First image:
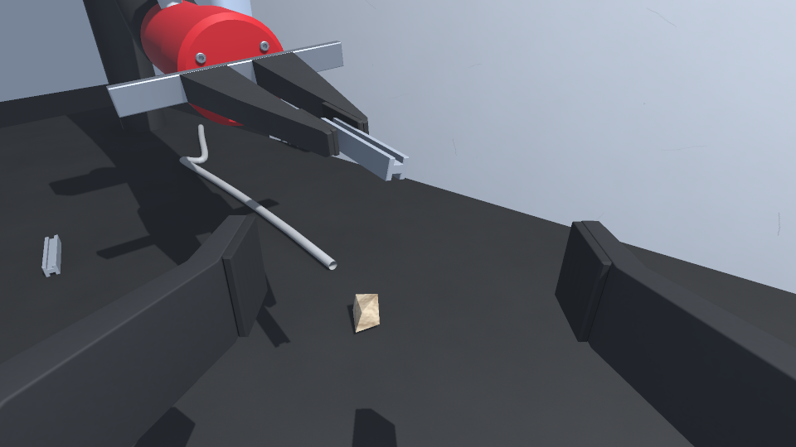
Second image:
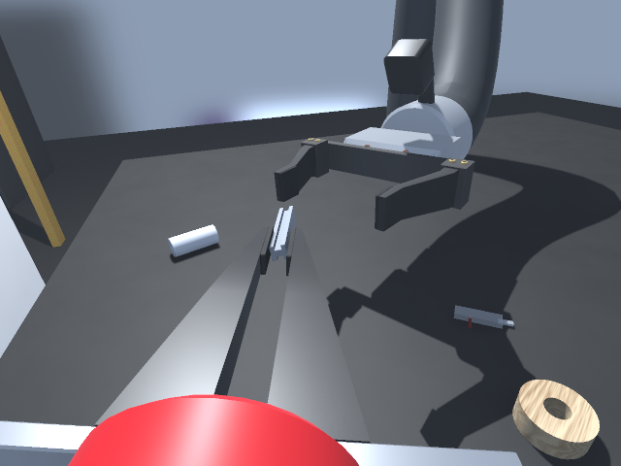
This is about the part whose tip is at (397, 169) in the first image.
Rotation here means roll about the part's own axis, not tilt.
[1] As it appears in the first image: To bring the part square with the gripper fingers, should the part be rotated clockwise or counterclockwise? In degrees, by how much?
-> counterclockwise, 15°

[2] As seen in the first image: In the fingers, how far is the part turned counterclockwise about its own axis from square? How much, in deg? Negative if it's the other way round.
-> -15

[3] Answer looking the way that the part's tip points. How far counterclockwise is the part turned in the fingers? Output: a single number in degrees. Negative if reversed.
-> 15

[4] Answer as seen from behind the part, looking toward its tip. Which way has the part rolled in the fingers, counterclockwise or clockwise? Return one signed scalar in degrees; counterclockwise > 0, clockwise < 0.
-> 15
